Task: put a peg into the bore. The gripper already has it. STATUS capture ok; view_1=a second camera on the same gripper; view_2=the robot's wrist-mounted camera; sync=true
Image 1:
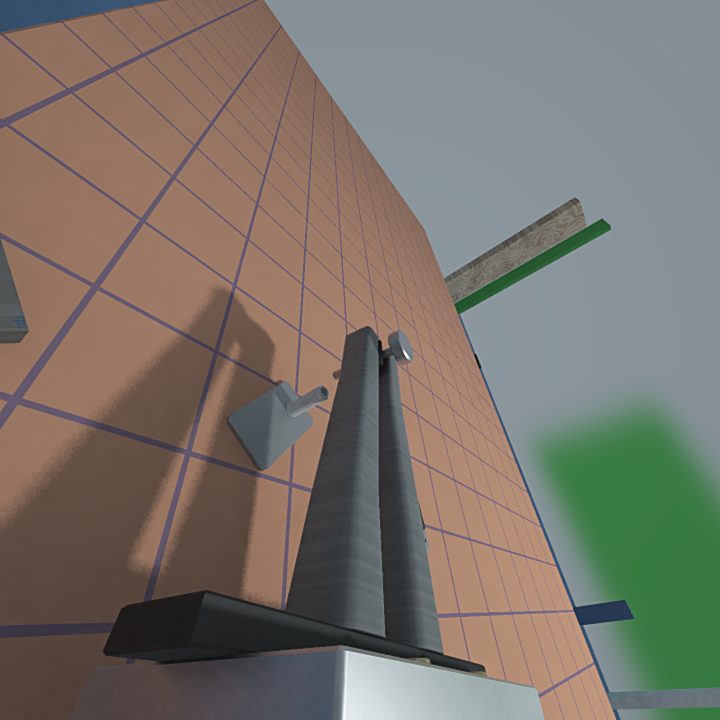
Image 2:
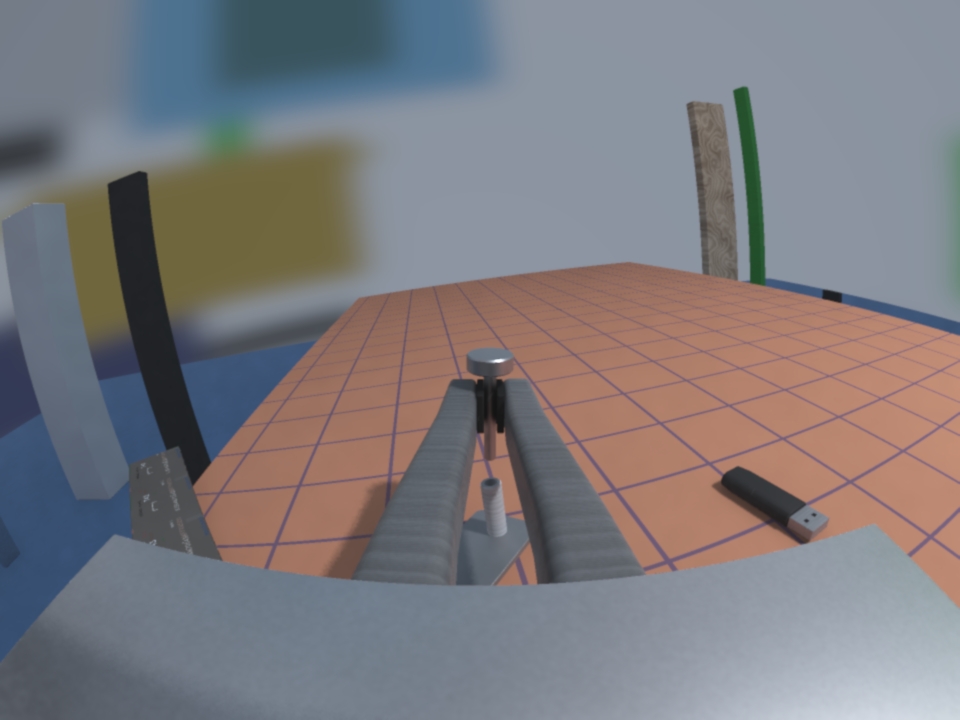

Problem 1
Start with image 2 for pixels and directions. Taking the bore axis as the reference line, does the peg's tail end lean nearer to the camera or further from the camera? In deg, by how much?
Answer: Nearer, 1 degree

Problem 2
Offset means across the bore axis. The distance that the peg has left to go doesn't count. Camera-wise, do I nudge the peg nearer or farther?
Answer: nearer
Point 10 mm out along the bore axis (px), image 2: (487, 458)
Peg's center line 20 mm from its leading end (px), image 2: (490, 409)
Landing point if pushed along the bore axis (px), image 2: (491, 470)
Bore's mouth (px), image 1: (324, 392)

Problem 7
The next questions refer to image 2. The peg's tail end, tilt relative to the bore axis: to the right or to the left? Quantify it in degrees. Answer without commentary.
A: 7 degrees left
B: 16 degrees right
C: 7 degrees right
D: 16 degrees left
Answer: C

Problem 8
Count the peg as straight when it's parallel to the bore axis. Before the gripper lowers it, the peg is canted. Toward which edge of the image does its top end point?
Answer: Right
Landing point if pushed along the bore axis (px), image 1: (326, 380)
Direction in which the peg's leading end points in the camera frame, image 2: [0.00, 0.96, 0.28]
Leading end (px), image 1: (334, 376)
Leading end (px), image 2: (489, 459)
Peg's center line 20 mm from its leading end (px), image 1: (368, 361)
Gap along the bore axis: 5.1 mm
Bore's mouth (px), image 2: (490, 482)

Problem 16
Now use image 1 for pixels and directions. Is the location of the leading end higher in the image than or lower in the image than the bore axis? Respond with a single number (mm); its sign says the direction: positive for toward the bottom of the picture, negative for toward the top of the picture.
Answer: -4.5
